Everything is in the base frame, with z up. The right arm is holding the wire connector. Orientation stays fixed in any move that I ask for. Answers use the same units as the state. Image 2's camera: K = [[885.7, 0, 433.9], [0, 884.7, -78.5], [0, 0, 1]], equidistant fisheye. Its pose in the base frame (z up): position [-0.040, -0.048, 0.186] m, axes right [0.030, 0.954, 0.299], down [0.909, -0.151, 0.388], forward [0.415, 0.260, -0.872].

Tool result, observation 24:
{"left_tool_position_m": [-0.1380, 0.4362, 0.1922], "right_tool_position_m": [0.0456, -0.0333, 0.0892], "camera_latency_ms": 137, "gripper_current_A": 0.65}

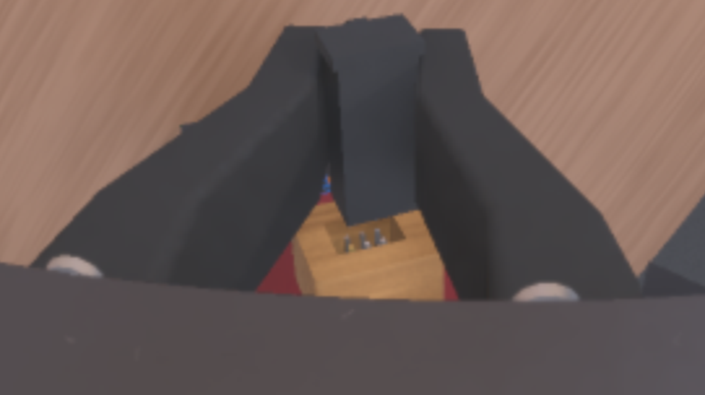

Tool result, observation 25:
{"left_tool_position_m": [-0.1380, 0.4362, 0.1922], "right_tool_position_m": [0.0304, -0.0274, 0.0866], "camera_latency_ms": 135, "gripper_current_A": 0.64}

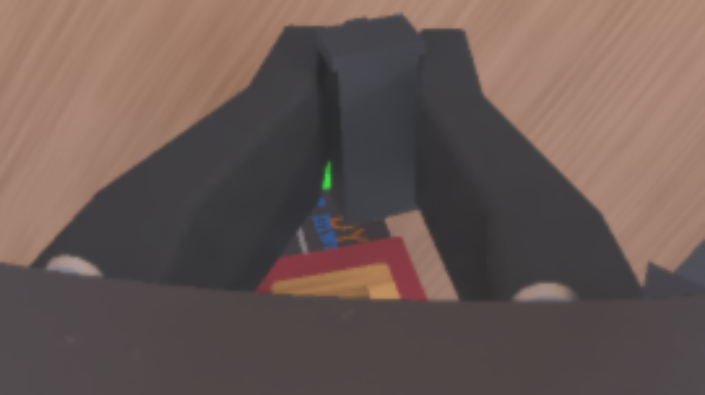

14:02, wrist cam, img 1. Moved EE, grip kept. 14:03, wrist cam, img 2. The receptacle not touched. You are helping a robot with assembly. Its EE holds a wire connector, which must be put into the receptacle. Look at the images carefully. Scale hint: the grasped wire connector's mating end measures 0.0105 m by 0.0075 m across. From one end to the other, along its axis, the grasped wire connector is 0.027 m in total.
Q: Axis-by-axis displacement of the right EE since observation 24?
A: [-0.0152, 0.0059, -0.0026]
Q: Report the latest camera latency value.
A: 135 ms
